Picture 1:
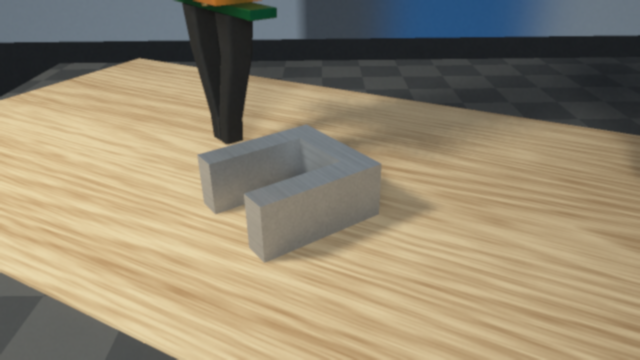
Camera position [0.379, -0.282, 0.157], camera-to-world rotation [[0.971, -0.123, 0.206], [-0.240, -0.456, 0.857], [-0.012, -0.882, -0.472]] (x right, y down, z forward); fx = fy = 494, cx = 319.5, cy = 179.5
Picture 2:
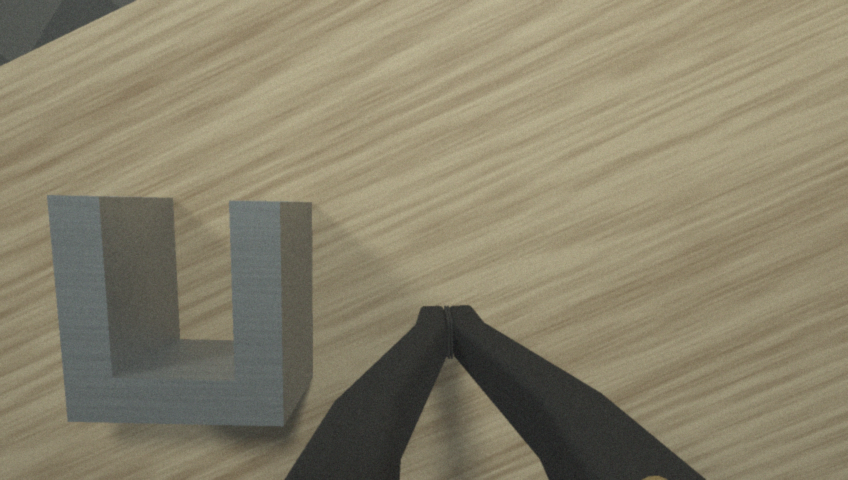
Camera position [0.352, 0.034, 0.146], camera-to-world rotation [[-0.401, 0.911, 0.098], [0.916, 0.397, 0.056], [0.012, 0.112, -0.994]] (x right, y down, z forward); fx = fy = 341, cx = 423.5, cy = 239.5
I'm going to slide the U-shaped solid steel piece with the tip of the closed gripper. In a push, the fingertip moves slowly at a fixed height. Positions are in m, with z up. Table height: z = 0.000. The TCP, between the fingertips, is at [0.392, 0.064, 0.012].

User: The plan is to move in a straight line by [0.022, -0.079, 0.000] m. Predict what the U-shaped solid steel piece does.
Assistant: It slides, and turns counterclockwise by about 5° (seen from above).

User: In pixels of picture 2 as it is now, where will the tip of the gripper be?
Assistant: [243, 294]

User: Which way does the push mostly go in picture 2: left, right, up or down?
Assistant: left

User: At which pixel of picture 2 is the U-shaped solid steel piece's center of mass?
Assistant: [202, 317]

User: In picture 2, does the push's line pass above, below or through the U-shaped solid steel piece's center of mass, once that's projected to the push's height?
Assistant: Above it

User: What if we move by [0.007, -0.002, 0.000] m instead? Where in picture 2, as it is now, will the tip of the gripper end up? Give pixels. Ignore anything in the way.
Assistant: [435, 335]

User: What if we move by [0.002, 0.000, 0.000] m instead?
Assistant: [444, 327]
